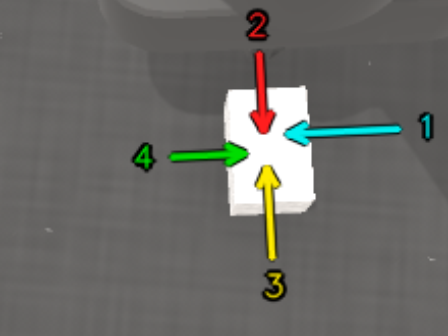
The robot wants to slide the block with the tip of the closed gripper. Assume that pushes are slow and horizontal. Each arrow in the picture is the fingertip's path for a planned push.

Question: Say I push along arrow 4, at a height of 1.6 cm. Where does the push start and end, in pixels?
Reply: From [172, 157] to [244, 153]

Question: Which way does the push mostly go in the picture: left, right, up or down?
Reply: right

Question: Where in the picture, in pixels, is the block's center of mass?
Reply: [267, 152]

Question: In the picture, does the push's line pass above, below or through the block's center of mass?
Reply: Through it

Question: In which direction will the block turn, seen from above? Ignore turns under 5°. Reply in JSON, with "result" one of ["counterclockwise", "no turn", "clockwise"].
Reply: {"result": "no turn"}
